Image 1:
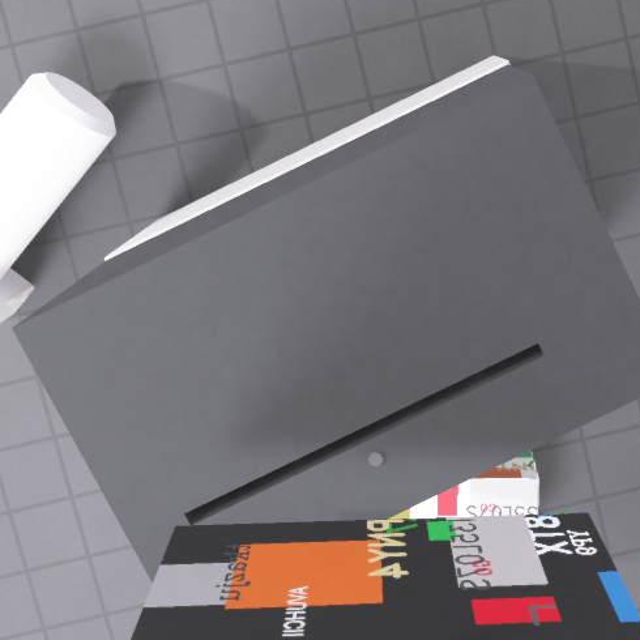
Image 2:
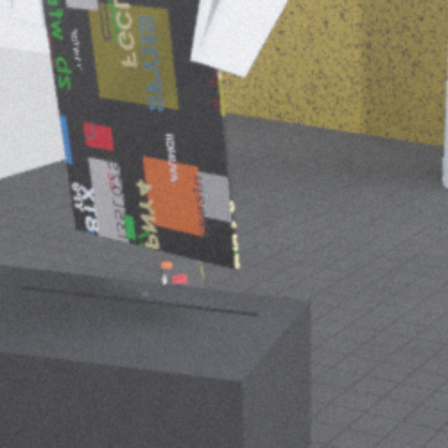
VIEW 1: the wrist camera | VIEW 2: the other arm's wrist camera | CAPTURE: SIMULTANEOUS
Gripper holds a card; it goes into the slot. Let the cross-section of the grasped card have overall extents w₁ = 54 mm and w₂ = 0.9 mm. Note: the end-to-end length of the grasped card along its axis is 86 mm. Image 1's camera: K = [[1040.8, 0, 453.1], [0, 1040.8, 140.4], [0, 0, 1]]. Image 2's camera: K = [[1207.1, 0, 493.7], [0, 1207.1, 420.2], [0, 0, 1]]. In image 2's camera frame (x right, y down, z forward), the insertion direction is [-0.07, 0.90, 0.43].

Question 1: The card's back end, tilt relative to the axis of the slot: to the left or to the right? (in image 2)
left
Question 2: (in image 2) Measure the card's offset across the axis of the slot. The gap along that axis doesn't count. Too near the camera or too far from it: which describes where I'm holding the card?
Too far from it.
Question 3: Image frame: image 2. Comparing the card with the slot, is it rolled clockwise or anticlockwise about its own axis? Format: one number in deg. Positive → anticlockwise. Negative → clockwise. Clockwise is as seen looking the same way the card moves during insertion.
-26
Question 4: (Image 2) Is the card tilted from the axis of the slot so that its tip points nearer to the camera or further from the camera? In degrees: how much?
nearer, 2°
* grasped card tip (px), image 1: (385, 521)
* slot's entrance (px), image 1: (363, 434)
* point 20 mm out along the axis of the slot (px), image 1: (354, 498)
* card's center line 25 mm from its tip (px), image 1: (390, 624)
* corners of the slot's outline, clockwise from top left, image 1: (186, 512), (535, 344), (541, 356), (193, 524)
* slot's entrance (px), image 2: (138, 301)
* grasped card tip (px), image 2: (153, 248)
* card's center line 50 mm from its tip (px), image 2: (125, 19)
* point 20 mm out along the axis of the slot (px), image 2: (132, 214)
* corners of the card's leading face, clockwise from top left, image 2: (79, 231), (82, 230), (234, 268), (231, 269)
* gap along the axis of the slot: 10 mm
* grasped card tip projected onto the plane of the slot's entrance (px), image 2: (155, 288)
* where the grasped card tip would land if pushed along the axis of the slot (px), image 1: (387, 489)
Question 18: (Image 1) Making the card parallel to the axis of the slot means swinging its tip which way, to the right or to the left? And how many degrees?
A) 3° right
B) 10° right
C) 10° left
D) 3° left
A
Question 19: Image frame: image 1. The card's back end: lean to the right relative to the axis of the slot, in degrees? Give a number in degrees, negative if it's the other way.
3
